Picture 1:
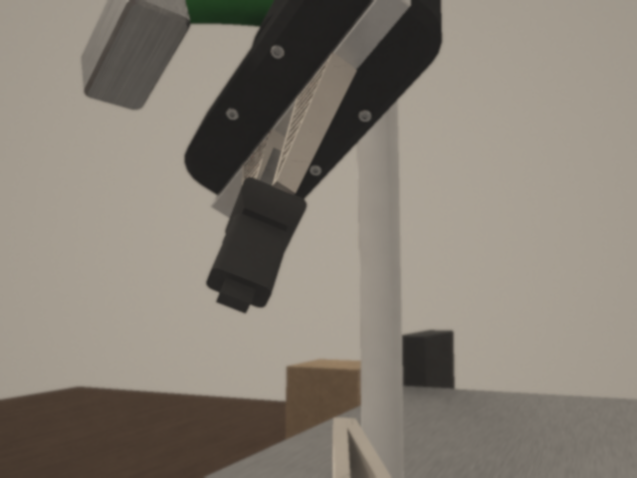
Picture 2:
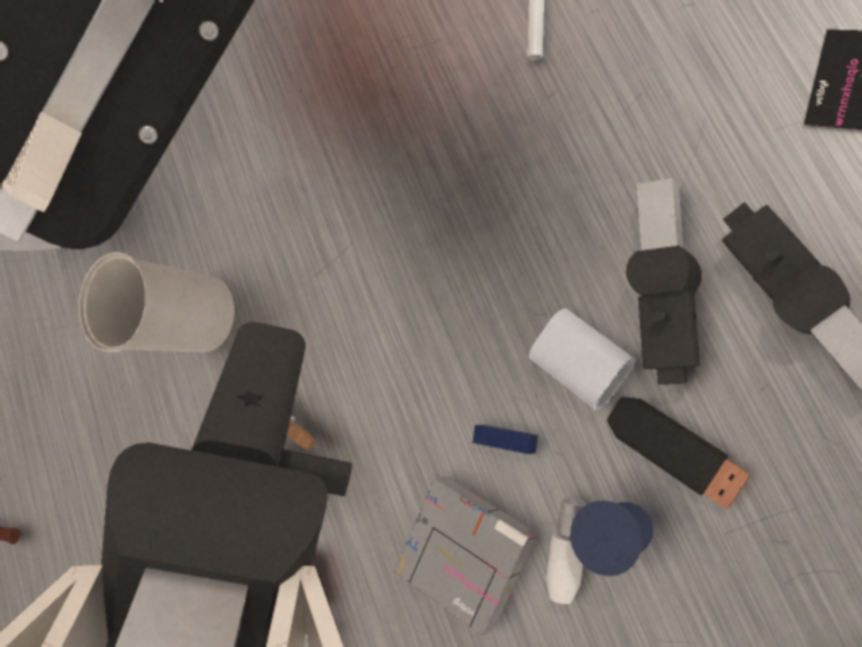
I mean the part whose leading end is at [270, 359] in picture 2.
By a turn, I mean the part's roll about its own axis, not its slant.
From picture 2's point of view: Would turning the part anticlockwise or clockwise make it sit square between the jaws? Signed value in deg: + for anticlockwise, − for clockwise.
14

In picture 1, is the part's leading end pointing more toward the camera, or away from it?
toward

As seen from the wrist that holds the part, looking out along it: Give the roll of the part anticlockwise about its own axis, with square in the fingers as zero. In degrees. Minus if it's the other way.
-14

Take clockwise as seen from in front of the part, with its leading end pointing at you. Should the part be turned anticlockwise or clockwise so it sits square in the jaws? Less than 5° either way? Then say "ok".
clockwise
